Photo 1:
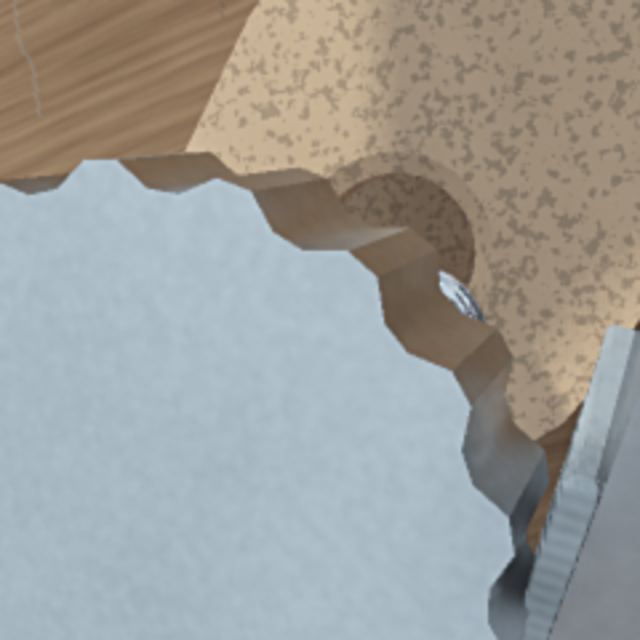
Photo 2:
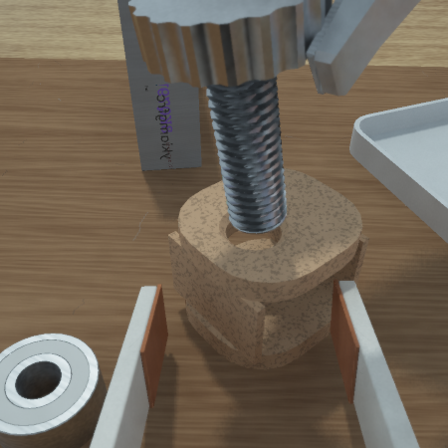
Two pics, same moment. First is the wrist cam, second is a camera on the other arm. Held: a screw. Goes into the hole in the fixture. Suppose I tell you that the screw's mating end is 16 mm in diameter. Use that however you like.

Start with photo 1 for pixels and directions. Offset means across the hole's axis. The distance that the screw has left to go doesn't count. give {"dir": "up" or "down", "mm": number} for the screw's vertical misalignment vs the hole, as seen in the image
{"dir": "down", "mm": 8}

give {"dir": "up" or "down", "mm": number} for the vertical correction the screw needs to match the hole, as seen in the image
{"dir": "up", "mm": 8}

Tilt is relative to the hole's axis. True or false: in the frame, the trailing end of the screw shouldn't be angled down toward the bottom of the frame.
True

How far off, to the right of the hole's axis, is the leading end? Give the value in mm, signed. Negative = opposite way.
4

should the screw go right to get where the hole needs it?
no

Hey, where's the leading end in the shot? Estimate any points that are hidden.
(410, 343)

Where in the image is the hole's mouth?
(389, 256)

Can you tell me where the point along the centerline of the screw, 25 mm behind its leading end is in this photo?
(326, 405)

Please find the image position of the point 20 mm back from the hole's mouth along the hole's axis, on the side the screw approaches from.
(356, 263)

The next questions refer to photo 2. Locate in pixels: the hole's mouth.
(253, 226)

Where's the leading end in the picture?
(258, 216)

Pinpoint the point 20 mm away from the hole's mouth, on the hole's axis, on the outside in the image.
(256, 169)

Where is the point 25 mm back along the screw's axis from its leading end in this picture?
(247, 135)

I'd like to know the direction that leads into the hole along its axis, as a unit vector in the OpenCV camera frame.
[-0.01, 0.71, 0.70]

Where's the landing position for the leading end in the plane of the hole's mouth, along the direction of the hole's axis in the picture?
(256, 245)

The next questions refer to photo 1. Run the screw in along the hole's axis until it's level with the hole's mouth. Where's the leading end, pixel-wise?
(423, 333)

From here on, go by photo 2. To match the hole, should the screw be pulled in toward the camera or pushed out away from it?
Pushed out
